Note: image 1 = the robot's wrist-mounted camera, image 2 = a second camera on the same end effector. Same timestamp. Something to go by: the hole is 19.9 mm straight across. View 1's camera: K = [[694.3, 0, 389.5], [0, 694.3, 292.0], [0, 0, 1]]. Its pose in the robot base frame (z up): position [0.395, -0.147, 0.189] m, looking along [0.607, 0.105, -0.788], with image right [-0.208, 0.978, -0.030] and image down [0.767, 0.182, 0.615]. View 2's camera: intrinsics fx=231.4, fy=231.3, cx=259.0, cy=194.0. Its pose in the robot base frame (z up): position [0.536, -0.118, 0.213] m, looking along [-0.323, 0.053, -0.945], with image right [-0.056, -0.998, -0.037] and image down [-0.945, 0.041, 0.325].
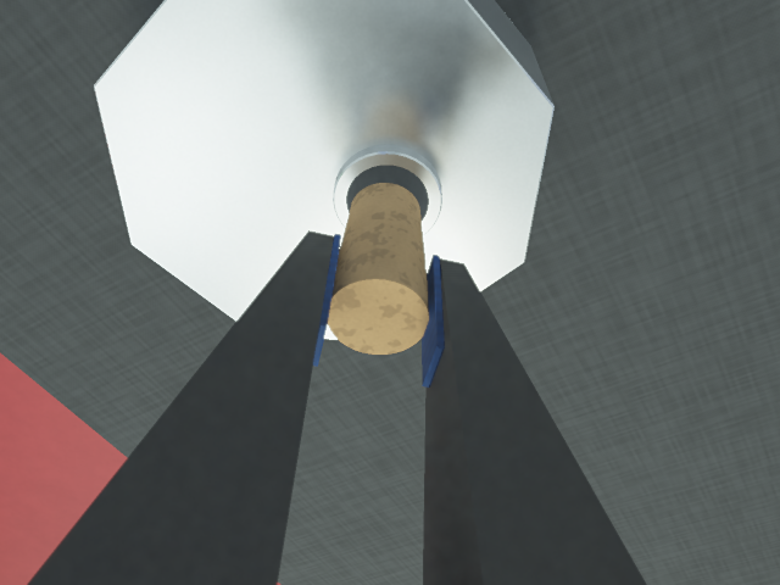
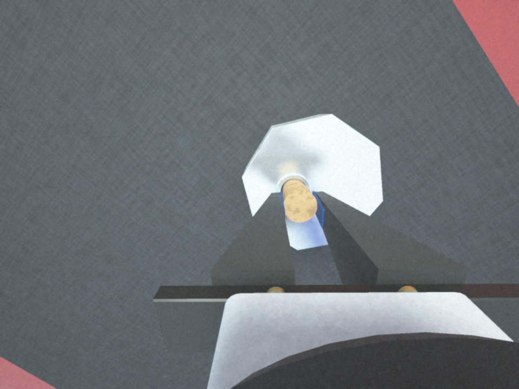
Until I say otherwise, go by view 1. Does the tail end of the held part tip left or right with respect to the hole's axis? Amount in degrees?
0°
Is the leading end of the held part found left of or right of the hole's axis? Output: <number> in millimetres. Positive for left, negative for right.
0
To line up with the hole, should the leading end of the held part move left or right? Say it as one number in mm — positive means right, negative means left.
0
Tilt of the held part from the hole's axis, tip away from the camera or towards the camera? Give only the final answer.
towards
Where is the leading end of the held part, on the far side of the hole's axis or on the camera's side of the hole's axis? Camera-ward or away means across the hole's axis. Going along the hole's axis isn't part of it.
far side
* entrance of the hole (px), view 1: [387, 202]
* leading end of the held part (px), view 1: [385, 212]
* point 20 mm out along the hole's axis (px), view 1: [384, 249]
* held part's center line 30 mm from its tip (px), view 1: [379, 295]
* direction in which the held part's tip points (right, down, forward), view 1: [0.04, -0.65, 0.76]
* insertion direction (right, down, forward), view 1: [0.03, -0.62, 0.79]
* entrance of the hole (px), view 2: [293, 191]
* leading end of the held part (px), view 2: [293, 190]
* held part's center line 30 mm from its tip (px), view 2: [298, 202]
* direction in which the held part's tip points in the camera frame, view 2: [0.04, -0.28, 0.96]
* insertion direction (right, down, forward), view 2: [0.04, -0.33, 0.94]
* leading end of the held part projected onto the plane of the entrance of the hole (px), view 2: [293, 189]
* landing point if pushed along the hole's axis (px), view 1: [385, 208]
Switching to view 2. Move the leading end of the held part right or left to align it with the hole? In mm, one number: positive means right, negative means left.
-1
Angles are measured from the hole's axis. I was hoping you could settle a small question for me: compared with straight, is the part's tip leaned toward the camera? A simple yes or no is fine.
No
